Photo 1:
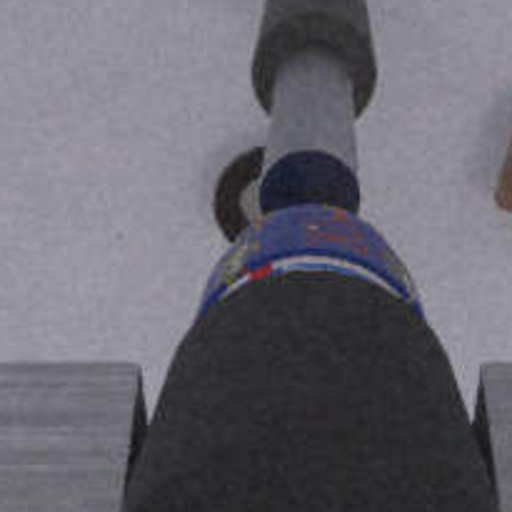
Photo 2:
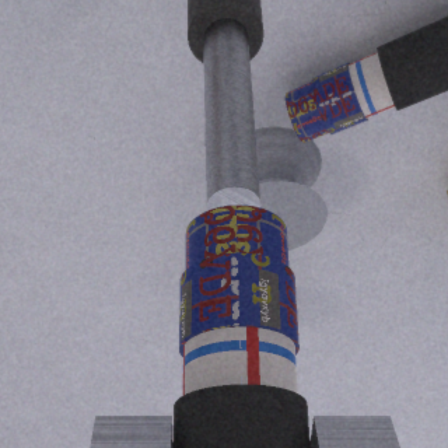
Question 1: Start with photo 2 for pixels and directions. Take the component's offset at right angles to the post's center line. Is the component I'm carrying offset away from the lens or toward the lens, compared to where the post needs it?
It's offset toward the lens.
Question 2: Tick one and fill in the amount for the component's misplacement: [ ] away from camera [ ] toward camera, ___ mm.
Toward camera, 5 mm
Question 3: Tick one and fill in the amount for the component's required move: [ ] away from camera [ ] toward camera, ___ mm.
Away from camera, 5 mm
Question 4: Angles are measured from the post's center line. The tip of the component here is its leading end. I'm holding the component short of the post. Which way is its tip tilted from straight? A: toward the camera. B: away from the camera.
A
